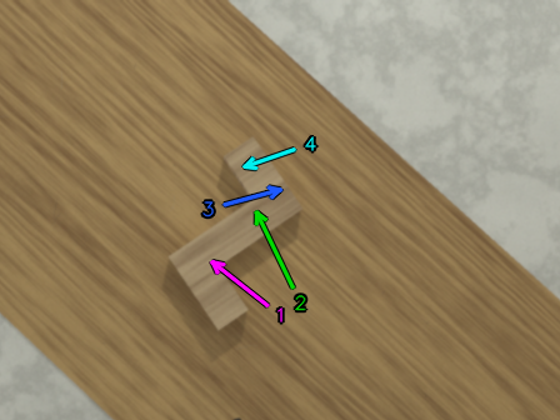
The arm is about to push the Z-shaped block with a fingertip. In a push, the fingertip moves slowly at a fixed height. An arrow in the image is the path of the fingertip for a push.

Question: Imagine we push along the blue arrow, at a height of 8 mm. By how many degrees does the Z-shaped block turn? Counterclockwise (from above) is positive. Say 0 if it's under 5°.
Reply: -18
